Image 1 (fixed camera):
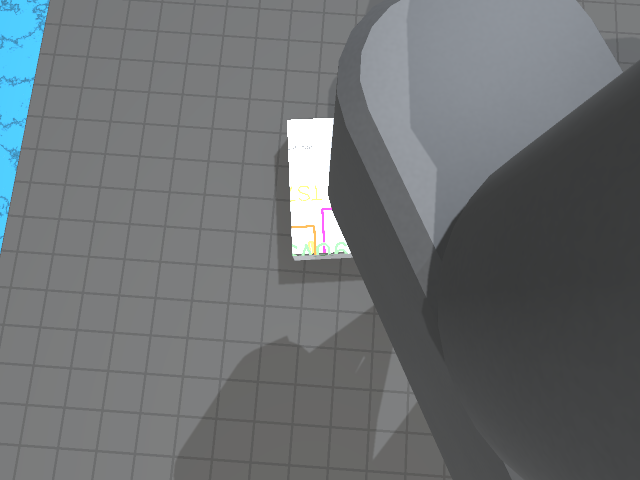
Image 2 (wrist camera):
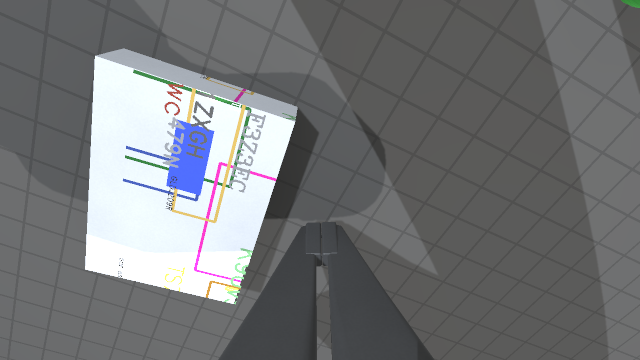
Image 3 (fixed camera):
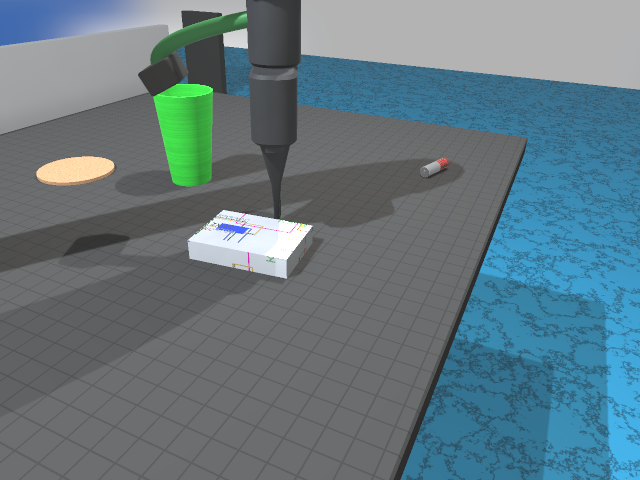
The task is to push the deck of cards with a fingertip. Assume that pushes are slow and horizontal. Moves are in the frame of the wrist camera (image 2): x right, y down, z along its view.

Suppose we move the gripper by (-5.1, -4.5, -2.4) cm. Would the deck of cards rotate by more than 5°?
Yes.

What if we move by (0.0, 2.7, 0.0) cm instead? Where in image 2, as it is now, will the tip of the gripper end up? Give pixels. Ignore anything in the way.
(321, 285)

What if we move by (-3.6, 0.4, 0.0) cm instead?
(244, 236)
